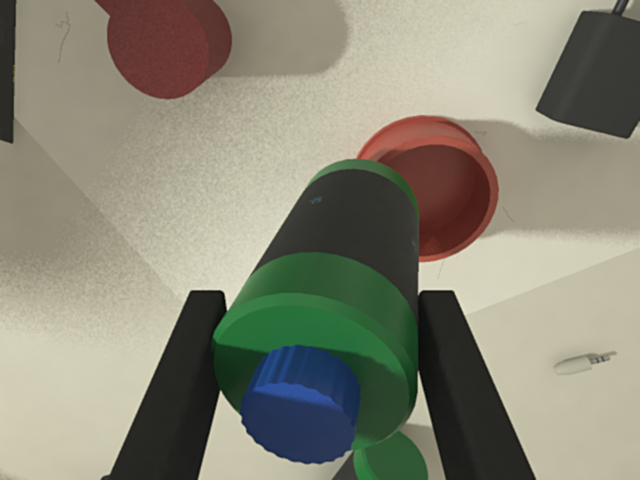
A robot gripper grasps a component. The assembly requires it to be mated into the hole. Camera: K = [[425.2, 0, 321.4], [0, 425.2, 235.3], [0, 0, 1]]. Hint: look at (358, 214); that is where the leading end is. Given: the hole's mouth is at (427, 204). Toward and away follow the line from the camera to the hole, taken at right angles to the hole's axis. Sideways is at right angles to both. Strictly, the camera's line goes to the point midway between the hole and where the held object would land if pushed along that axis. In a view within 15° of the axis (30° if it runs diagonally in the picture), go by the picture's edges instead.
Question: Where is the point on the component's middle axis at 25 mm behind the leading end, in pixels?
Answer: (351, 239)

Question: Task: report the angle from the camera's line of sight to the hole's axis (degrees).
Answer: 29.1

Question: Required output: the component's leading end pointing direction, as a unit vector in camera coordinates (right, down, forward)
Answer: [0.20, -0.47, 0.86]

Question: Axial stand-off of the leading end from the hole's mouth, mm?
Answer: 11.6 mm

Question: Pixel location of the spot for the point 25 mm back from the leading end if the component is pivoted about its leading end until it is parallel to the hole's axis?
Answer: (363, 241)

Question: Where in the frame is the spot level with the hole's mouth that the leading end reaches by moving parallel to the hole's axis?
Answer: (356, 203)

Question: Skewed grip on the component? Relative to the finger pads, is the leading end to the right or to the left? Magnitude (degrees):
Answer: 11.5 deg right

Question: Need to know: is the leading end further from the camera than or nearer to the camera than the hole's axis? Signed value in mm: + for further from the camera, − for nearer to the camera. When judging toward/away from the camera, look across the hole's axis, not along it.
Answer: -12.9

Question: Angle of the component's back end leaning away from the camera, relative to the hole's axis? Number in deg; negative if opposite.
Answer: -5.7

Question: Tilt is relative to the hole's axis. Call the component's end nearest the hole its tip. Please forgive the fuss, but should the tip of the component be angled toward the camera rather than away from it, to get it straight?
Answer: Yes

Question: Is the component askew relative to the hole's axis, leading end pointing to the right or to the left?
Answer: Right

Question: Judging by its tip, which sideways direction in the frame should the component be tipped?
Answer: Left
